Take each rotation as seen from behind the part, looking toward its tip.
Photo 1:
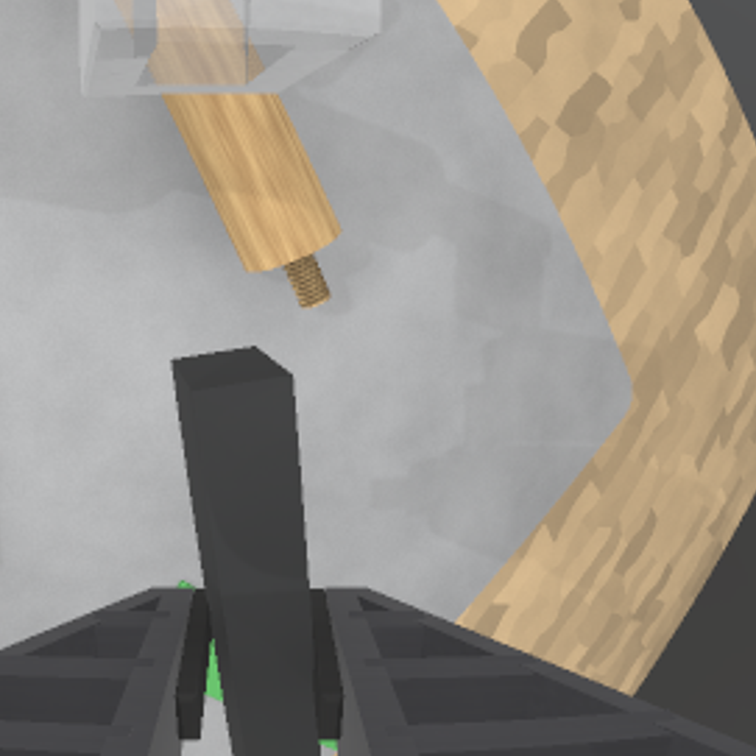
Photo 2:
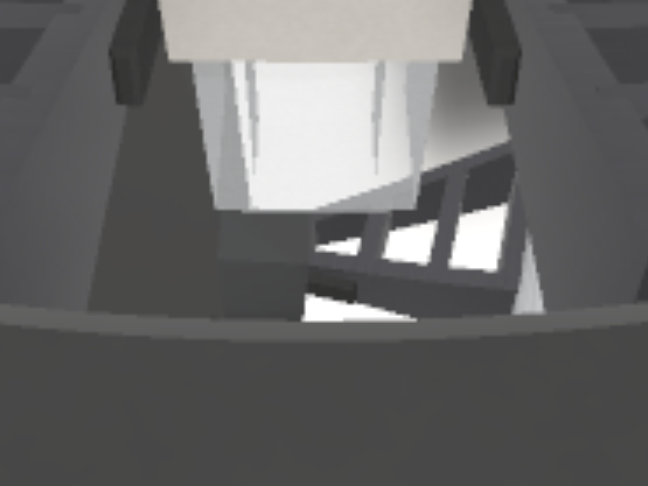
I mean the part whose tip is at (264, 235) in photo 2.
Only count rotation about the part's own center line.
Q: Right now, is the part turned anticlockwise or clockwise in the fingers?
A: clockwise

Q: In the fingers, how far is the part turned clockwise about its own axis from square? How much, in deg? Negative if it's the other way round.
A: 15
